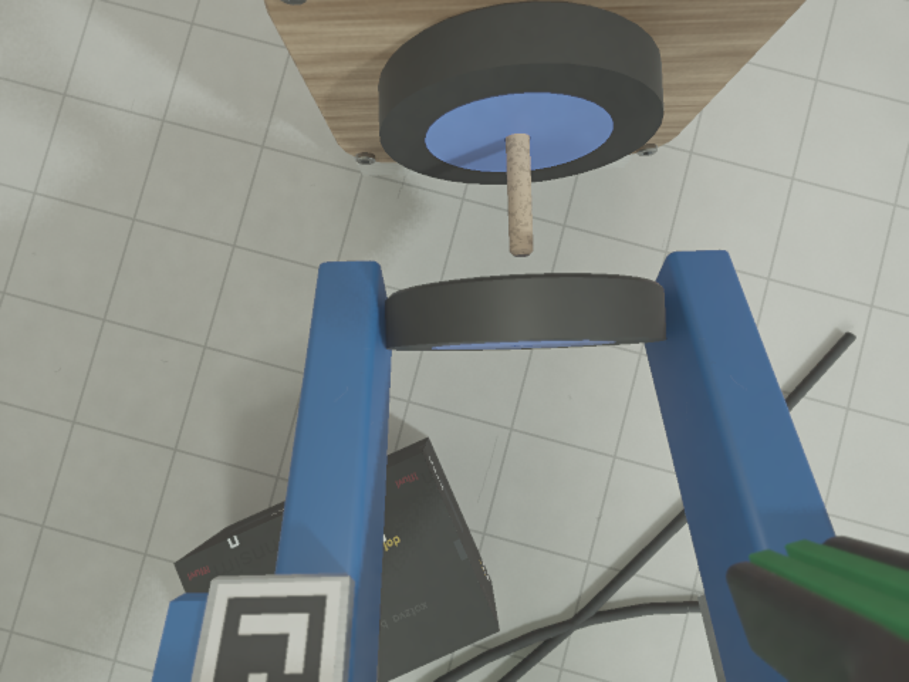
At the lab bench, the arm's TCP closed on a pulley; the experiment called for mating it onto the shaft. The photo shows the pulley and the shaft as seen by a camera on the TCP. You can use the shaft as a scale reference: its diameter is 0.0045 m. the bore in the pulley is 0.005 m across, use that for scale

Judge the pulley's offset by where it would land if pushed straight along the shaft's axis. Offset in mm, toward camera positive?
-3 mm
